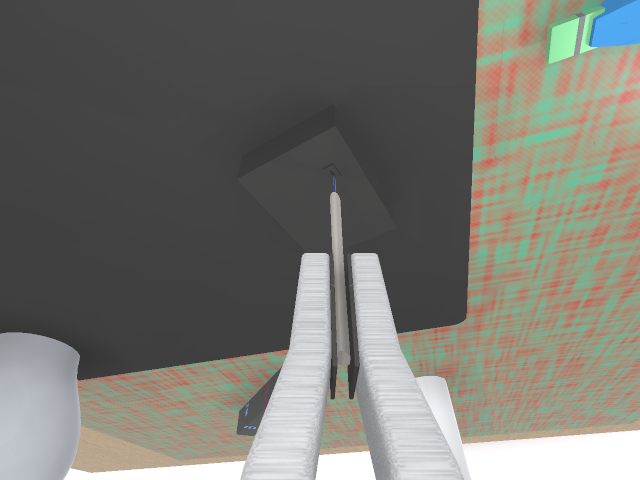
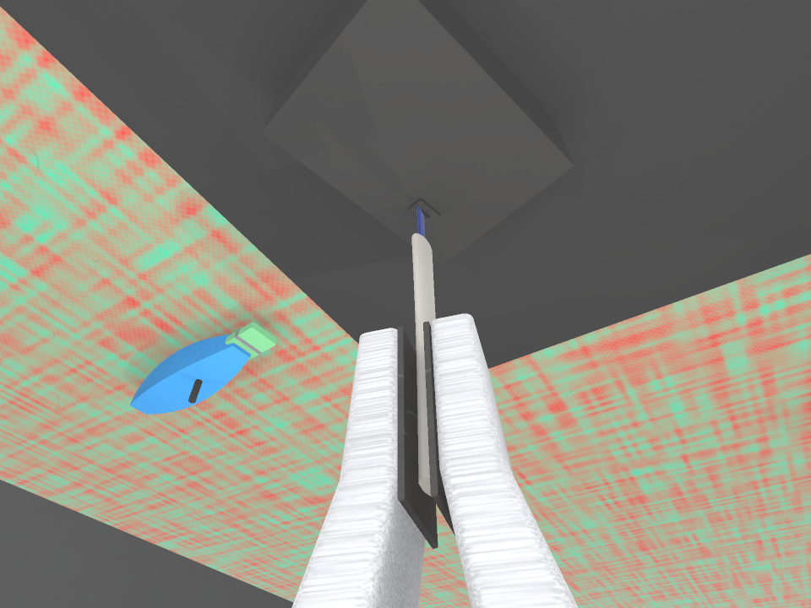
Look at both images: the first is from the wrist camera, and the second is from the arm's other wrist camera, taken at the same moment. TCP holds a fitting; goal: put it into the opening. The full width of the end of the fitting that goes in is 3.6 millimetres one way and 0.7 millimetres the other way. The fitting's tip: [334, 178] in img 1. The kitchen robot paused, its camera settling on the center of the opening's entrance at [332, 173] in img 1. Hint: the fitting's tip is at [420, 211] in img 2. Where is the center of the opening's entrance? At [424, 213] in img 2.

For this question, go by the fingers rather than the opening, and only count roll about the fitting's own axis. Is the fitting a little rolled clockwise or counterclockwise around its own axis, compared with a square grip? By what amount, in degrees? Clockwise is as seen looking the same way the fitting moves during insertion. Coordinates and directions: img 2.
Counterclockwise, 10 degrees
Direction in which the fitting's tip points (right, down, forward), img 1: [0.00, -0.72, 0.69]
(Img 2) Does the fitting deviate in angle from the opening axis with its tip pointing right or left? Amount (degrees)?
Left, 1 degree
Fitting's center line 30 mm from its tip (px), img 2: [424, 290]
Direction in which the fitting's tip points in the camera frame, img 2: [0.00, -0.72, 0.69]
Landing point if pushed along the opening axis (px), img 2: [420, 209]
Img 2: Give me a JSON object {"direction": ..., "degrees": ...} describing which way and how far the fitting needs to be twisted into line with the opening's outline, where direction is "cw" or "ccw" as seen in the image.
{"direction": "ccw", "degrees": 21}
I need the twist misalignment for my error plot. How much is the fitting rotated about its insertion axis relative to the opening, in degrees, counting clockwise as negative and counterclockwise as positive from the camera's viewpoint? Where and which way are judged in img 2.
-21°
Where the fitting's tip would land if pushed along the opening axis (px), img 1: [334, 177]
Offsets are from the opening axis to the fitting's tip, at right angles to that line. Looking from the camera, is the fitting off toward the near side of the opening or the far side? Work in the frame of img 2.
Near side
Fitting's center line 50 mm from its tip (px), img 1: [338, 274]
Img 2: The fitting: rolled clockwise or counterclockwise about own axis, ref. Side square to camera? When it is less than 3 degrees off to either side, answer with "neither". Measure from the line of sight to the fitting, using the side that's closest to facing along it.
Counterclockwise
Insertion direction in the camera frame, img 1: [-0.01, -0.74, 0.68]
